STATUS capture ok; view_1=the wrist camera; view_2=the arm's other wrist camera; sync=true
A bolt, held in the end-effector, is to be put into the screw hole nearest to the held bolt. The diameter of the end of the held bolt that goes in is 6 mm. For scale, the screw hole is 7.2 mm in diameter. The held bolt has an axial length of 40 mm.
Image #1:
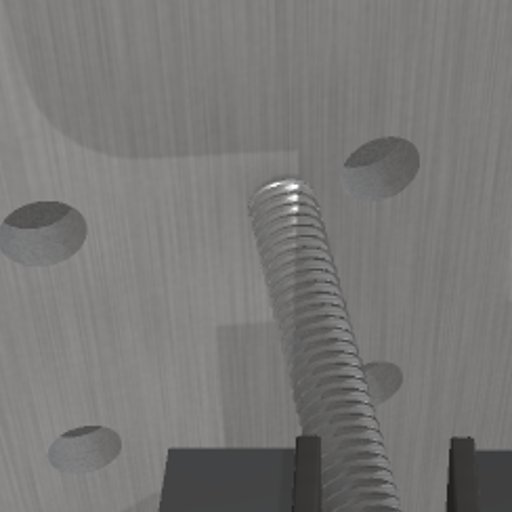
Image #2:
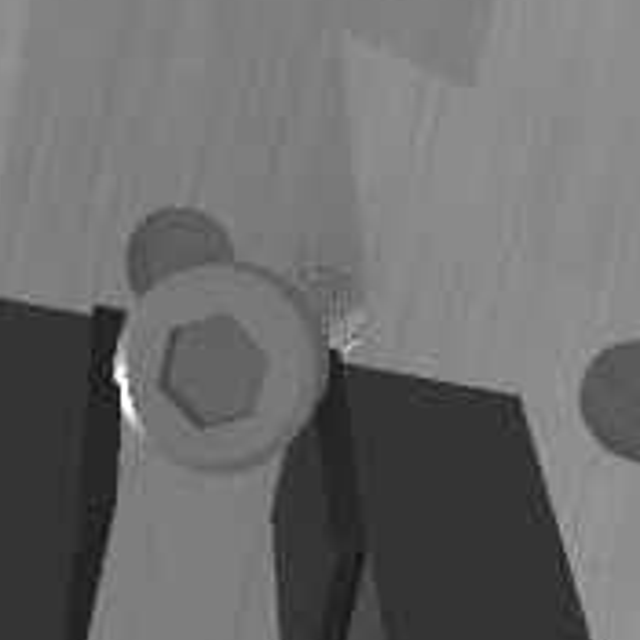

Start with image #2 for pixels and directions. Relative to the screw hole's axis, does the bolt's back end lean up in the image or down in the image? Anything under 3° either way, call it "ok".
up

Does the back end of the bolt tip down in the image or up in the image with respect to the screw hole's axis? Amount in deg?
up, 8°

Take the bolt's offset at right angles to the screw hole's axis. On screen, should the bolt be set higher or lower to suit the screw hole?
higher

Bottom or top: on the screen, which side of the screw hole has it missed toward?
bottom

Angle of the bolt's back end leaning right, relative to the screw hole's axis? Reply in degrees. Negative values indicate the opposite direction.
6

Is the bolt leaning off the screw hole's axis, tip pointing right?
no

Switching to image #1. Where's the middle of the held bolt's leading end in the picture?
[281, 200]

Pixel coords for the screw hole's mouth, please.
[380, 170]

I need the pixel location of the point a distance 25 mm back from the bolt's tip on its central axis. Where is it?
[347, 458]

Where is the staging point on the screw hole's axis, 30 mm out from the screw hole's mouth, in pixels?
[508, 434]

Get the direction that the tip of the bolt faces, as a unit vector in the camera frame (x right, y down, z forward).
[-0.23, -0.83, 0.51]

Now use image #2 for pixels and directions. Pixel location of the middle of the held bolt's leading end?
[316, 312]

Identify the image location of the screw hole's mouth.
[180, 264]

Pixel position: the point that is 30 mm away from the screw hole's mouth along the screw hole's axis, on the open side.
[19, 370]

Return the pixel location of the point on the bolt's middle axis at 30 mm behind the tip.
[243, 353]

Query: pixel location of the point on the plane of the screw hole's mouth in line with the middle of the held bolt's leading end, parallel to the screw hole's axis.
[321, 308]

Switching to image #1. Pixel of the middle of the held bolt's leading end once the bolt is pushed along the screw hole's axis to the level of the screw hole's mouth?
[276, 189]

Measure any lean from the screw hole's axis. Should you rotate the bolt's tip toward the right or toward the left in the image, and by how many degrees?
Toward the left, 6°

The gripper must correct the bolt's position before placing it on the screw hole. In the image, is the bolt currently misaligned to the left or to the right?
To the left
